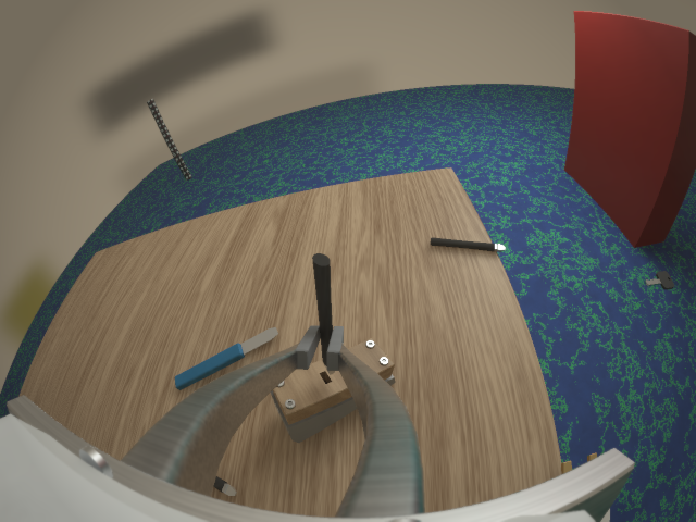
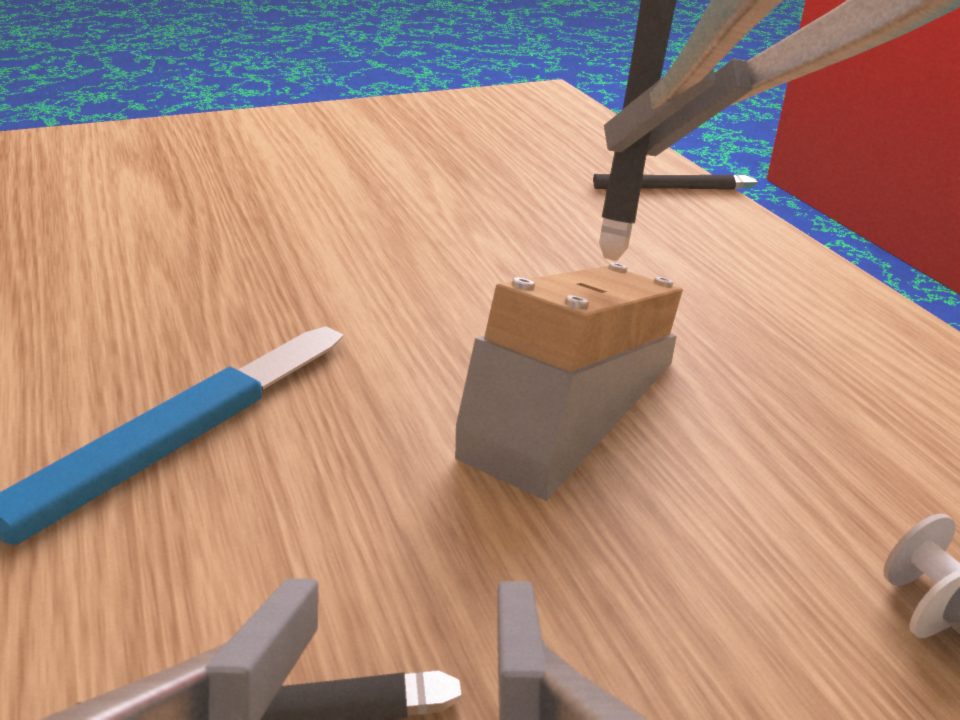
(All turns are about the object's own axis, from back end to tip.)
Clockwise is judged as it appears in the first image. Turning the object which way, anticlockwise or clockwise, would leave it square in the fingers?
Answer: clockwise

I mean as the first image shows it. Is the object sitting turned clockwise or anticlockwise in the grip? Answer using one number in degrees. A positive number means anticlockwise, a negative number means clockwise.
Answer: 29

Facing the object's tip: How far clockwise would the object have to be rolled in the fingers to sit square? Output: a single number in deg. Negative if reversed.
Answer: -29
